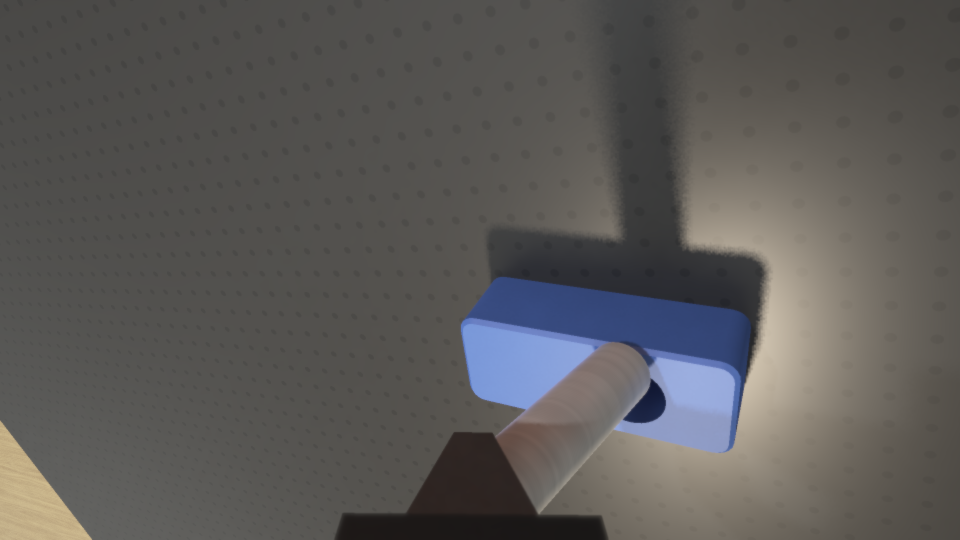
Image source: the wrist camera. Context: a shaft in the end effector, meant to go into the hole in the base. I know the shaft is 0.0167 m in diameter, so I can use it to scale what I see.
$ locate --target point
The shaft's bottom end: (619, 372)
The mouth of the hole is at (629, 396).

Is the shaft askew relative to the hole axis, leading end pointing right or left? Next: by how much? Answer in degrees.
Right, 13°

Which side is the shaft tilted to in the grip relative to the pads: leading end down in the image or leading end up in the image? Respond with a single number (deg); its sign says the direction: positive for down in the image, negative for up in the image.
-4

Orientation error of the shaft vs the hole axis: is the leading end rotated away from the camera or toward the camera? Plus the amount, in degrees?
Away, 10°

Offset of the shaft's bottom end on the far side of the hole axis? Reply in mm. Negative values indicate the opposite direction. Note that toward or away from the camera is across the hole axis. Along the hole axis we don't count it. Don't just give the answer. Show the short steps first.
Leading end at (619, 372), hole at (629, 396)
Gap along the axis ≈ 4.1 mm
Pushed straight in, it lands at (623, 362)
Its miss has a component of 29.2 px toward the camera
Scale that way ≈ 2.7 px/mm
Offset = 29.2 / 2.7 = 10.8 mm
=> -10.8

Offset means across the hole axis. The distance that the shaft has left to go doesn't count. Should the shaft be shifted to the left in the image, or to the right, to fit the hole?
It should be shifted to the right.

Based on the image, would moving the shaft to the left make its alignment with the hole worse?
Yes
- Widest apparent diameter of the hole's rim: 74 px
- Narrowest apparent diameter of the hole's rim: 51 px
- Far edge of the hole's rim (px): (620, 419)
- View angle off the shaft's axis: 35°
